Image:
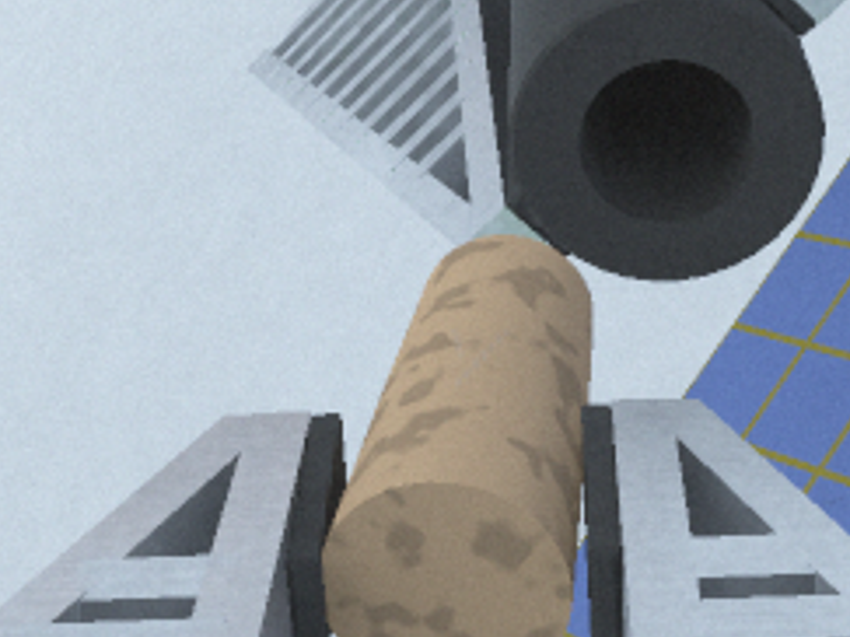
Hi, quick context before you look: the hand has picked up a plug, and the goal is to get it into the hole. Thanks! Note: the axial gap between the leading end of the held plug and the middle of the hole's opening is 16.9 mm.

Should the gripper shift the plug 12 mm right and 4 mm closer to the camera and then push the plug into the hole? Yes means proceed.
No. Tilt the plug's back end 6° right, pivoting on its leading end. Then make that move, and push it straight in.
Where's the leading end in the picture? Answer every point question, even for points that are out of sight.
(507, 312)
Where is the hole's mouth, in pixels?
(667, 142)
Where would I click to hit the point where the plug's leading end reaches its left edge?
(422, 314)
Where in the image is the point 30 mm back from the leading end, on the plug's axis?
(448, 576)
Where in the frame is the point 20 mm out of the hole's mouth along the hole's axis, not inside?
(687, 266)
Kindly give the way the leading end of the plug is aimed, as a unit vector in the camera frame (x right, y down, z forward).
[0.07, -0.41, 0.91]
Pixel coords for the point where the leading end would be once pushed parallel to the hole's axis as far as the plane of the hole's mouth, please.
(509, 204)
